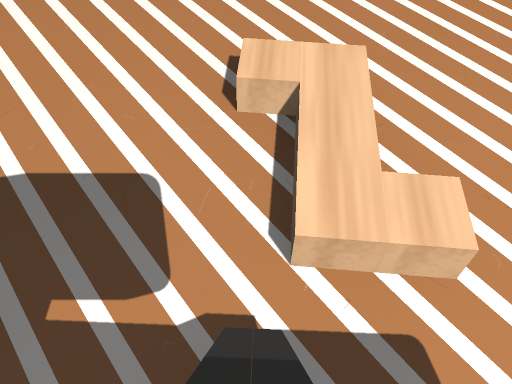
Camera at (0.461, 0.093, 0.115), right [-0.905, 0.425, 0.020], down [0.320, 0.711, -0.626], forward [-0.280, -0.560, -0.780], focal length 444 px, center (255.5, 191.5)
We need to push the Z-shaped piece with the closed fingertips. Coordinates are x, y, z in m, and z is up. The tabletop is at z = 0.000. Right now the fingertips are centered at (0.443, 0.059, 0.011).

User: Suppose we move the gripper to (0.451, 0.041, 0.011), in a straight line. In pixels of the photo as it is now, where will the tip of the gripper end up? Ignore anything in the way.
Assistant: (195, 292)

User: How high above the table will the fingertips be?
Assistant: 0.011 m

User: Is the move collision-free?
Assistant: Yes

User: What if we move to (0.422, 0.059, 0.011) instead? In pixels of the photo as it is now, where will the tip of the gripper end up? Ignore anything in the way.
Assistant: (331, 309)

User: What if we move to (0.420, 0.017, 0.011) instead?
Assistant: (264, 188)

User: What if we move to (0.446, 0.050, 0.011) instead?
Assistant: (228, 316)
